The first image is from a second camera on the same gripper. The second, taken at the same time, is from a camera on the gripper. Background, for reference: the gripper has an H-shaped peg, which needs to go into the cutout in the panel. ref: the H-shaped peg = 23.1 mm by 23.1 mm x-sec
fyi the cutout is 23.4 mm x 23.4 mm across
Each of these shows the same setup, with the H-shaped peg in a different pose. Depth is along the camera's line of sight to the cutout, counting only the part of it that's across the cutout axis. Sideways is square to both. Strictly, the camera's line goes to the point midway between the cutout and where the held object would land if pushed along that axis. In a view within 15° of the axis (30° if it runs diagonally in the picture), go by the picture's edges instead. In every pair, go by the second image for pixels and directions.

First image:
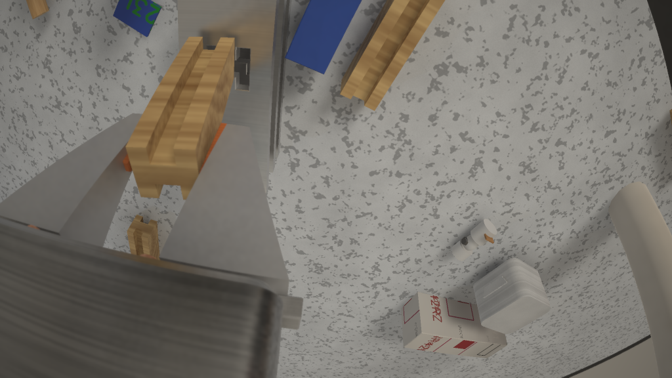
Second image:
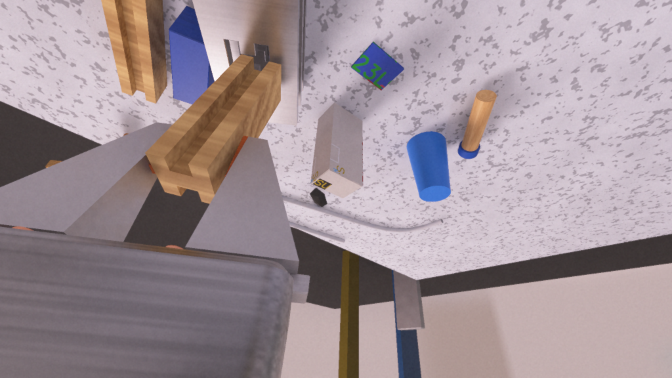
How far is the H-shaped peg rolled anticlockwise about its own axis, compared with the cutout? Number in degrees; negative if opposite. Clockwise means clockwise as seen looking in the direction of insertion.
-2
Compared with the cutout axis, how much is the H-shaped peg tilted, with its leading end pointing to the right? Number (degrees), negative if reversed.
11
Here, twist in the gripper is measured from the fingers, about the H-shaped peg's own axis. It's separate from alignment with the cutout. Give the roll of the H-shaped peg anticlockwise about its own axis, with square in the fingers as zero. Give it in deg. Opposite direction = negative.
0
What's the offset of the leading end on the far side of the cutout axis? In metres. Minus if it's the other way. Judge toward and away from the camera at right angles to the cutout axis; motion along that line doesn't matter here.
0.0033
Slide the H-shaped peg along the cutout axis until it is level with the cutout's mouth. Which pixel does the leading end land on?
(263, 74)
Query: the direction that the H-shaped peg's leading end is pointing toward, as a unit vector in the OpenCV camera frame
[0.19, -0.74, 0.64]

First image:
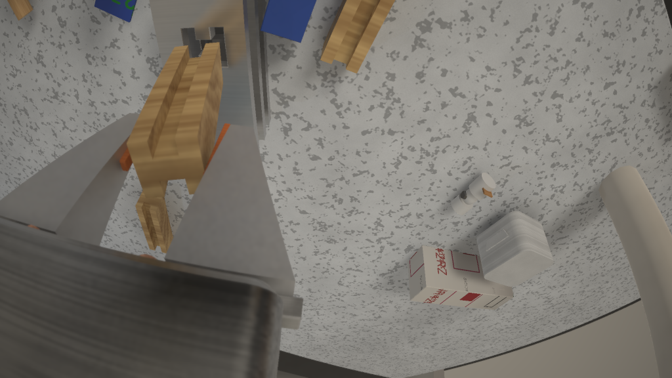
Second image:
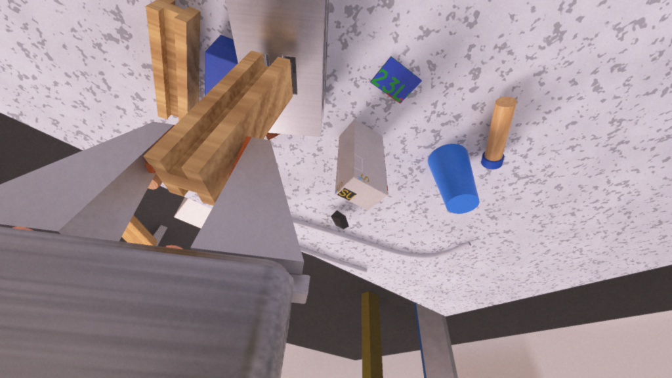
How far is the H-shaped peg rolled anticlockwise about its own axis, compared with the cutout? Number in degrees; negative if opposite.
-1
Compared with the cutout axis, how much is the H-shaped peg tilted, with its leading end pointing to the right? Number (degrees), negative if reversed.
10
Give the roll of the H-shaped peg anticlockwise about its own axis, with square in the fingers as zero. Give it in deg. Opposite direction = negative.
6
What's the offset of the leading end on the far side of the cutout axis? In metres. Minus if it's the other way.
-0.0045
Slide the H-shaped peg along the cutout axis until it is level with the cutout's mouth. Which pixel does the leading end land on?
(276, 66)
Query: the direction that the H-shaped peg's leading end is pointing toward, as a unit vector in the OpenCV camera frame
[0.30, -0.76, 0.58]
